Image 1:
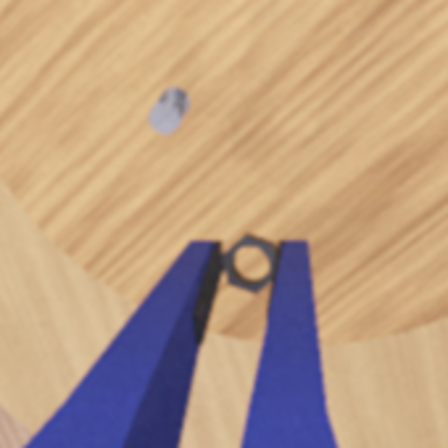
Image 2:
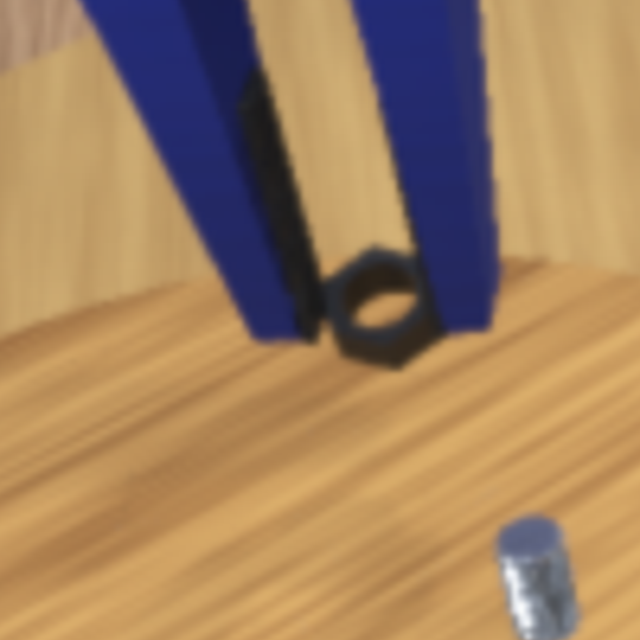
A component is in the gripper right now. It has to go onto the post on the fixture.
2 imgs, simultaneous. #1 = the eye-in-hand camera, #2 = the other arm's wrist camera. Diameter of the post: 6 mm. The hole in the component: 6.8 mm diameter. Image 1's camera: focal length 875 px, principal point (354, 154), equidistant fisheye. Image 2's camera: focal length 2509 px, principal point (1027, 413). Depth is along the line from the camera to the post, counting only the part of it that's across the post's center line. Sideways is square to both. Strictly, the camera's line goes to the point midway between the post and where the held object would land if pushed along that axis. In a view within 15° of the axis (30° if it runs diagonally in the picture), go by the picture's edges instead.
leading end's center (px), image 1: (253, 261)
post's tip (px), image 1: (164, 118)
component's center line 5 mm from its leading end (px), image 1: (250, 265)
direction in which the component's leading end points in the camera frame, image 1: [0.01, -0.04, 1.00]
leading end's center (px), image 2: (391, 324)
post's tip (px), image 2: (528, 537)
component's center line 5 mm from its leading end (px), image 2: (379, 294)
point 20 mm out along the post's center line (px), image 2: (487, 356)
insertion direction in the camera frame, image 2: [0.03, 0.75, 0.66]
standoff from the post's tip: 2 mm
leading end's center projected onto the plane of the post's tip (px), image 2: (395, 339)
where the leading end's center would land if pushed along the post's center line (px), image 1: (254, 256)
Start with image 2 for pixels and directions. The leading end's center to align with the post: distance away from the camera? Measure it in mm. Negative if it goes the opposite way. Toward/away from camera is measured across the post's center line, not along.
-31
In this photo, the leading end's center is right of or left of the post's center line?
left
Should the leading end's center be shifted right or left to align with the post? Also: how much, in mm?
7 mm right
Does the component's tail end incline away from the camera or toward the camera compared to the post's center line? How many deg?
18° toward
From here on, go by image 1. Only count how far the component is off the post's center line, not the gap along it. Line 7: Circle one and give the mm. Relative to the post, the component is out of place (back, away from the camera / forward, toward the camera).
Back, away from the camera, 20 mm
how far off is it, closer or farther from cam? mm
farther, 20 mm
